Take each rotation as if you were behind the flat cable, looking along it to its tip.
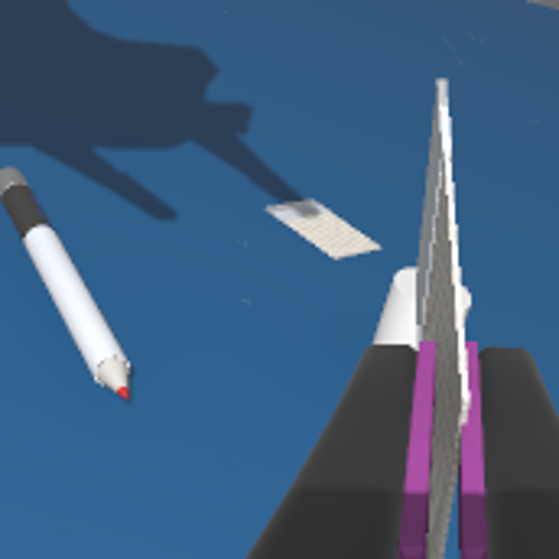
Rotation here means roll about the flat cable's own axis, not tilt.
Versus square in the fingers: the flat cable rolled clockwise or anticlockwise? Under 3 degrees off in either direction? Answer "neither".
Clockwise
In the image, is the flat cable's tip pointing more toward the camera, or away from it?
Away
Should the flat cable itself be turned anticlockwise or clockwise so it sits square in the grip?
Anticlockwise
